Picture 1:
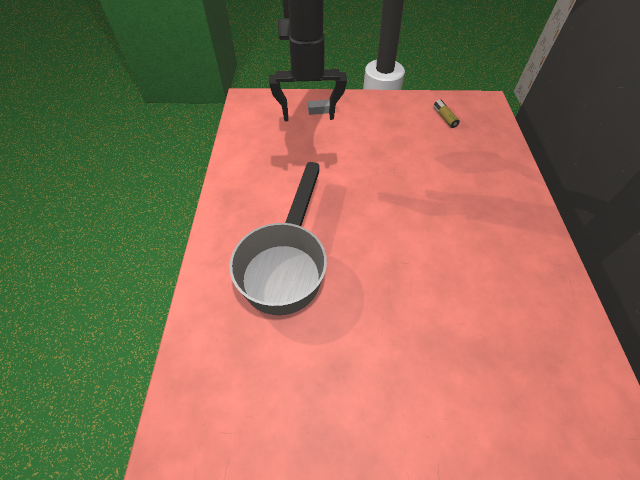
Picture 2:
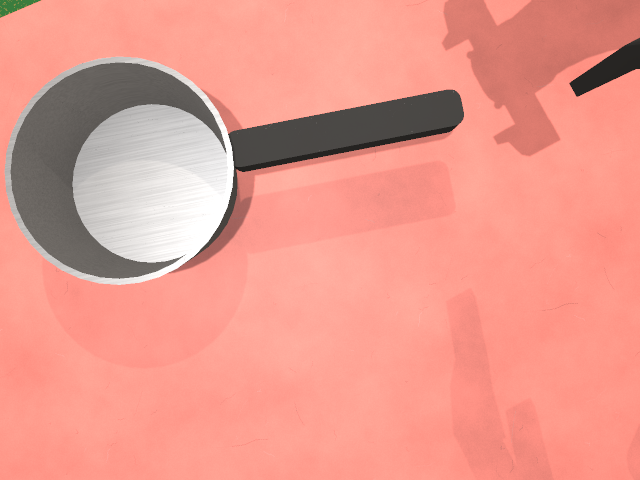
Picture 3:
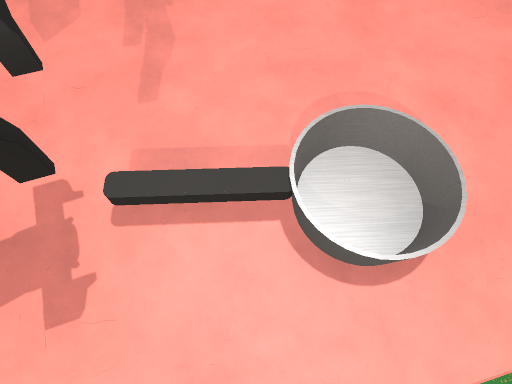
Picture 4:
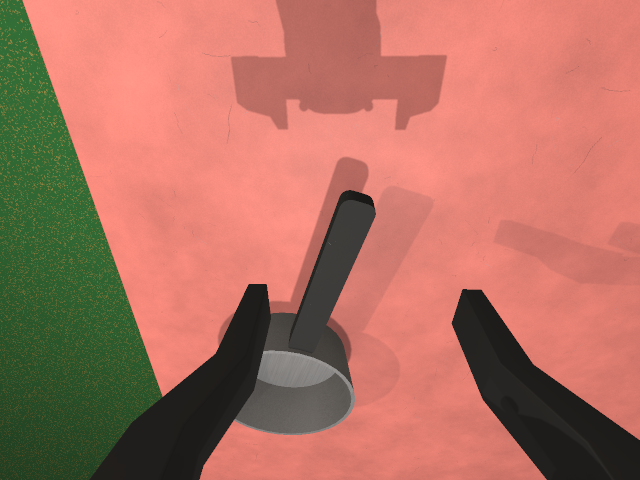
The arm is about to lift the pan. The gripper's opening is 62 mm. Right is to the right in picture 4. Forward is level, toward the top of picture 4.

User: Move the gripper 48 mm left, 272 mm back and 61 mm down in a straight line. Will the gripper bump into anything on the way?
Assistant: No
